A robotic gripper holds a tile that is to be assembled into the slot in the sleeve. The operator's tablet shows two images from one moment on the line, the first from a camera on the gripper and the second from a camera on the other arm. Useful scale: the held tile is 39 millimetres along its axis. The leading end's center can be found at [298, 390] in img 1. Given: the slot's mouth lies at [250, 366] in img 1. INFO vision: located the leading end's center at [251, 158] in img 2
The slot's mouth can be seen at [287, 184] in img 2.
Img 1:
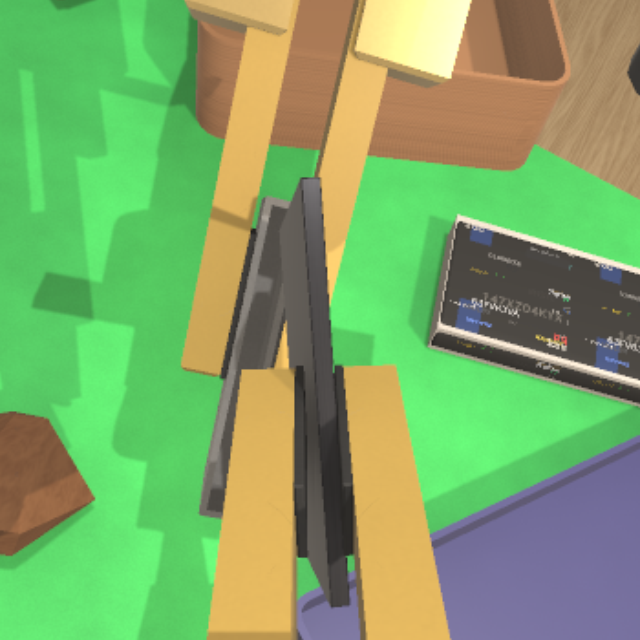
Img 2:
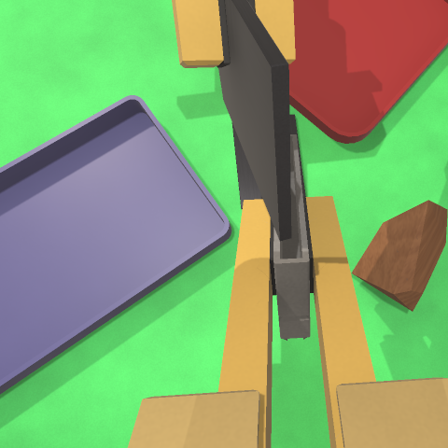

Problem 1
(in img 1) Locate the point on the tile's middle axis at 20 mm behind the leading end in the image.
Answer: [310, 392]

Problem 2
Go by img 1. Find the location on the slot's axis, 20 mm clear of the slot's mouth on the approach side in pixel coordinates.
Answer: [252, 389]

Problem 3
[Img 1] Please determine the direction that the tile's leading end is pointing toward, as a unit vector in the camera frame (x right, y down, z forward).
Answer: [-0.18, -0.05, 0.98]

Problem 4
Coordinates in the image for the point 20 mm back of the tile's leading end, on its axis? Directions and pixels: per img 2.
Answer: [244, 86]

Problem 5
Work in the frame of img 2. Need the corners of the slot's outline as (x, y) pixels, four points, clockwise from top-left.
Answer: [277, 136], [292, 136], [302, 257], [280, 259]

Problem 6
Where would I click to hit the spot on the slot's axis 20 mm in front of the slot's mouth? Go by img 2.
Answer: [284, 111]

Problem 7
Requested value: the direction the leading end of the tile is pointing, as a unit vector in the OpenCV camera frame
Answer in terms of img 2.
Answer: [-0.02, 0.65, 0.76]

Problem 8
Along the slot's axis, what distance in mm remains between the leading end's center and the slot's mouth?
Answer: 8 mm

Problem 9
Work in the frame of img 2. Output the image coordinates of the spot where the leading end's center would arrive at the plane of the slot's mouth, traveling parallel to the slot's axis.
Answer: [254, 183]

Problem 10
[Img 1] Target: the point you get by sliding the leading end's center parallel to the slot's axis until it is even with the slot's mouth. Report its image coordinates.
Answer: [295, 381]

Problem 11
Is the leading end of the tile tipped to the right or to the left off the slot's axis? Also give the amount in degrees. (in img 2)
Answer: 1° left

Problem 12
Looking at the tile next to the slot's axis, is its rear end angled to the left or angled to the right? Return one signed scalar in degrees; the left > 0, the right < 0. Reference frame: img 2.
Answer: -1

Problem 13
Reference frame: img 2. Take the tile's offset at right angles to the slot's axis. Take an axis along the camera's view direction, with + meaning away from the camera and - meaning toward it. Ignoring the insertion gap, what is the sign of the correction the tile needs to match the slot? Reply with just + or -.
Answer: -

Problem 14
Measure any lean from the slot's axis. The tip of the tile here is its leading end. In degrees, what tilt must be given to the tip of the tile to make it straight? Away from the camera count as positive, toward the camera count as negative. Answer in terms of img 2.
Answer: -12°

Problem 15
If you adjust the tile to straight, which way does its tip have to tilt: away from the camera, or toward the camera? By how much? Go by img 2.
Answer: Toward the camera, 12 degrees

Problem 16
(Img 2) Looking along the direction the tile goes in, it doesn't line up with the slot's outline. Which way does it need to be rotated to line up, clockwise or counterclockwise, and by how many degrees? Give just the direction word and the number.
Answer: clockwise 16

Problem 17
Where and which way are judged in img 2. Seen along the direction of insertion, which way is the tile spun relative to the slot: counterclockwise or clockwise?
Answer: It's spun counterclockwise.

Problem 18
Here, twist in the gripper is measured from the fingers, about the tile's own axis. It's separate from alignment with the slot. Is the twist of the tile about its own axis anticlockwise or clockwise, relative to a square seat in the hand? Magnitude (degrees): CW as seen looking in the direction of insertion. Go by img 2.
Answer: 2° anticlockwise

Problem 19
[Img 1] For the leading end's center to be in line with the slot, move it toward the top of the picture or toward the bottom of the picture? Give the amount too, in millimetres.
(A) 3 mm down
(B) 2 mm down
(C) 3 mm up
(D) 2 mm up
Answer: C

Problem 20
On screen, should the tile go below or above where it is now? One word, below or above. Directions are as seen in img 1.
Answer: above

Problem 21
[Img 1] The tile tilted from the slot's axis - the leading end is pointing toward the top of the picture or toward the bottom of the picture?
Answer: down

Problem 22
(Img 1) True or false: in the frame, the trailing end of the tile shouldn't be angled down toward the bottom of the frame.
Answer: False
